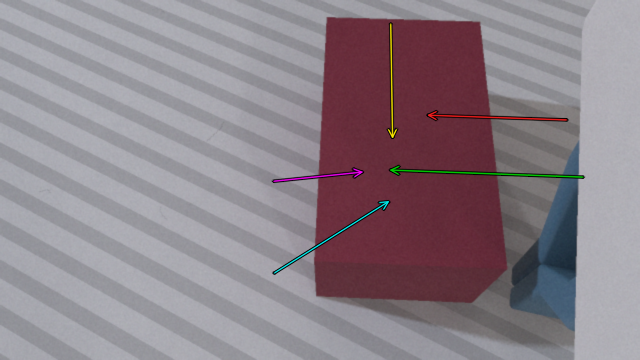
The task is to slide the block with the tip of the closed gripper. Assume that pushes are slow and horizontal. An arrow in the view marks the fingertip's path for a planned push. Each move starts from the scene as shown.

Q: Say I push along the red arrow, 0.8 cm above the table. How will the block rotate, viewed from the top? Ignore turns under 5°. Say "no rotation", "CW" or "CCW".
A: CCW

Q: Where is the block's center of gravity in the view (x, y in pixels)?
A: (398, 158)

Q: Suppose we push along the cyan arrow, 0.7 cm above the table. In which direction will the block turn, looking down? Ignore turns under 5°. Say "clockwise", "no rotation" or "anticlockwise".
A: anticlockwise
